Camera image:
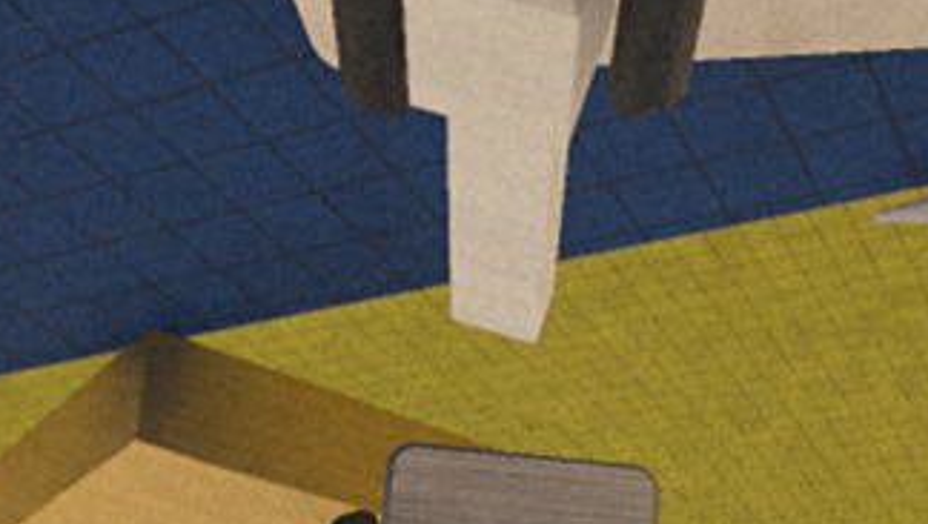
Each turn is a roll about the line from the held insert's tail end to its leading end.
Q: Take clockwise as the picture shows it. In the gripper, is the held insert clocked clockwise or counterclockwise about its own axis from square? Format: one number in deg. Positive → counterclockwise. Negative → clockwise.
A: -18

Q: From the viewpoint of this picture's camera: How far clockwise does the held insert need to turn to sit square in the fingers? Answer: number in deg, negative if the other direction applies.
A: -18

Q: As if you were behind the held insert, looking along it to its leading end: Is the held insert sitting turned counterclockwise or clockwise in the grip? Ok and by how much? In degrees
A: clockwise, 18 deg

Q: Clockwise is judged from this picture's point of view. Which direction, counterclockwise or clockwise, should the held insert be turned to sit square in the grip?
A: counterclockwise
